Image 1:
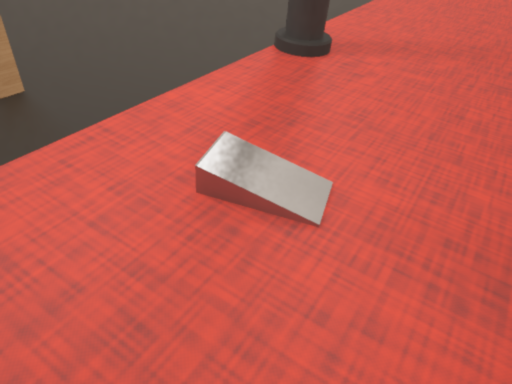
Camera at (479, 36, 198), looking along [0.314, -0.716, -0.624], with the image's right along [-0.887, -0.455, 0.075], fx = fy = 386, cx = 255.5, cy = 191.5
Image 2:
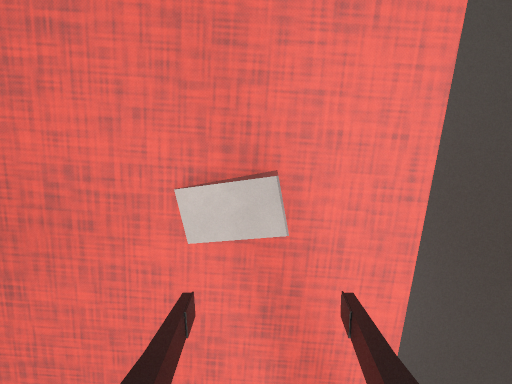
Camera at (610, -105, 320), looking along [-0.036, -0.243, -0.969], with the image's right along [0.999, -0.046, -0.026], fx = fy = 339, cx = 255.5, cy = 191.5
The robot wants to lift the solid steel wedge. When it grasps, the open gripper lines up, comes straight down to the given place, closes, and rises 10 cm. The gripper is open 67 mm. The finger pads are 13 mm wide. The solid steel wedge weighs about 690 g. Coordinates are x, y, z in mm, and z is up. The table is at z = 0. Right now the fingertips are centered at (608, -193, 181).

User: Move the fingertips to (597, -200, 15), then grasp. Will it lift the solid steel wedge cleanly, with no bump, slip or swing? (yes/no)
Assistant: no

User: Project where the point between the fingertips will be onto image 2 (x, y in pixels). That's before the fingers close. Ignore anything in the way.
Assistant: (254, 210)
